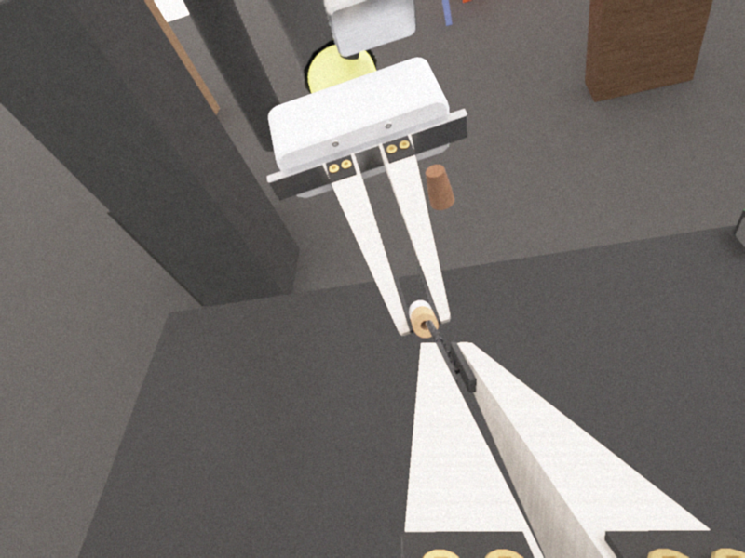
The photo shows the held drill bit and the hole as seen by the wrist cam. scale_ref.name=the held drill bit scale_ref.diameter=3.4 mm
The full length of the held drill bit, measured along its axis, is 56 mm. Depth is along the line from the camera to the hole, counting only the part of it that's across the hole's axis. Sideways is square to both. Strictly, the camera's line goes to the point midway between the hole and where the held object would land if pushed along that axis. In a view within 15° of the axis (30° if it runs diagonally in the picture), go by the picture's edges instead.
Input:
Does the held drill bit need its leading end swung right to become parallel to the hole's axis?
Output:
yes

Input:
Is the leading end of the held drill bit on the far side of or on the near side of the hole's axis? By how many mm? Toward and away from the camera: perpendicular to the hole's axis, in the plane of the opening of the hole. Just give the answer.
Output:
near side, 3.7 mm

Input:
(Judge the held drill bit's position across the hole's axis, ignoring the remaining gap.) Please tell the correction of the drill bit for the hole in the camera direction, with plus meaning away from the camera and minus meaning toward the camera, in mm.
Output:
+3.7 mm
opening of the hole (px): (425, 325)
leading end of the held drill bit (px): (429, 323)
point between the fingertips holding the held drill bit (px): (445, 347)
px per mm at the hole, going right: 2.1
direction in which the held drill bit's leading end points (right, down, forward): [-0.04, -0.19, 0.98]
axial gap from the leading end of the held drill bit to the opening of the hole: 10.2 mm
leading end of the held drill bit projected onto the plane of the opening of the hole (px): (426, 317)
